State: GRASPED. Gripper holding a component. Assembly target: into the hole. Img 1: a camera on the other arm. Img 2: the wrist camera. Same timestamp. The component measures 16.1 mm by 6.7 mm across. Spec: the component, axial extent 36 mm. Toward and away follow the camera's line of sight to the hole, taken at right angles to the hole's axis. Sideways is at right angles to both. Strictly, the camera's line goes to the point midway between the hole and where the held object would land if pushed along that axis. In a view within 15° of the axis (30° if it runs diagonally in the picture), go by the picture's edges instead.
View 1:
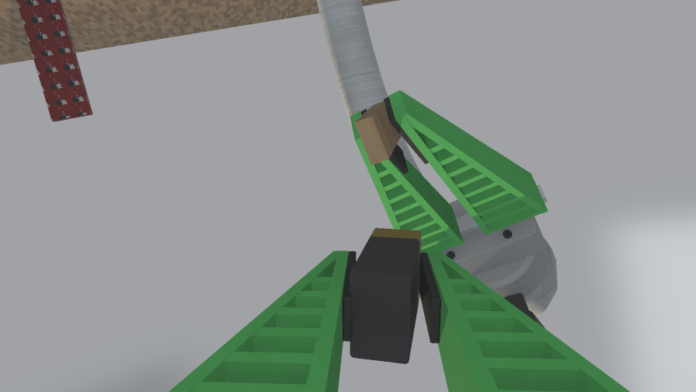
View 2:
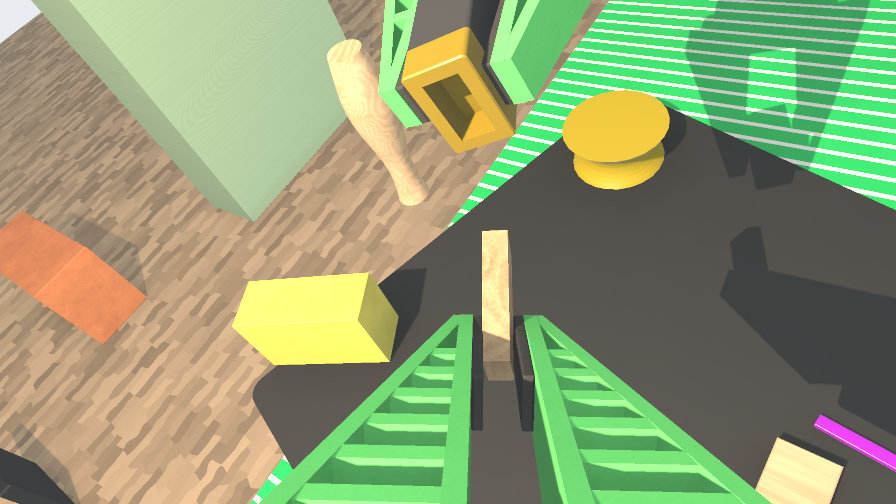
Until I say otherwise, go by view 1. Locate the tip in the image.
(371, 141)
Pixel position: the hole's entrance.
(396, 264)
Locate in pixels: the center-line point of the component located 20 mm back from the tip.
(380, 128)
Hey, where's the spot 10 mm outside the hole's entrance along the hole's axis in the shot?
(400, 254)
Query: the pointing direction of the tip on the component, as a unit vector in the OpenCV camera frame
[-0.22, 0.34, -0.91]
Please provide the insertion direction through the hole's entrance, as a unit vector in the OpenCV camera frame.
[-0.22, 0.23, -0.95]
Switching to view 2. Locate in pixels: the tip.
(497, 244)
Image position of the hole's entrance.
(460, 109)
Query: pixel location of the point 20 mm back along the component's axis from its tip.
(498, 312)
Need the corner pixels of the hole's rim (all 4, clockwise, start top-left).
(422, 87), (458, 73), (496, 130), (462, 141)
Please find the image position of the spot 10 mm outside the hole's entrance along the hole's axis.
(456, 141)
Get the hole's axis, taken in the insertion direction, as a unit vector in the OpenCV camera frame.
[0.10, -0.83, 0.55]
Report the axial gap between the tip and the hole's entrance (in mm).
8.0 mm
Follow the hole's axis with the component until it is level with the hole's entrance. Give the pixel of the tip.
(498, 221)
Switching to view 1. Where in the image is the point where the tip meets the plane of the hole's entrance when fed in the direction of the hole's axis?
(367, 143)
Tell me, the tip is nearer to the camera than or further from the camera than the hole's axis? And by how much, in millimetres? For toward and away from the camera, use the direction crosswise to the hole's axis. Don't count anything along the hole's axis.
nearer, 31.5 mm
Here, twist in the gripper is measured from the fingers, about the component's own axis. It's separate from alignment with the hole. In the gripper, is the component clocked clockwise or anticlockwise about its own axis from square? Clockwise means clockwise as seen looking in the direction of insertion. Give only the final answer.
anticlockwise
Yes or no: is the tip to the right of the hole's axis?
no
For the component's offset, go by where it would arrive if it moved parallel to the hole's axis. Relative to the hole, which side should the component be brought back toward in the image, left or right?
Right
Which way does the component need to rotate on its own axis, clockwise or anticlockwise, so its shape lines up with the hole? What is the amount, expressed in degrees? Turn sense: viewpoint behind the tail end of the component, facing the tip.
anticlockwise, 21 degrees
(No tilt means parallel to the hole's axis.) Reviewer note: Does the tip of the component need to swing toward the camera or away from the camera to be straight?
The tip needs to swing 6° toward the camera.
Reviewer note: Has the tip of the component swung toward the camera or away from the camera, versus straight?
The tip has swung 6° away from the camera.
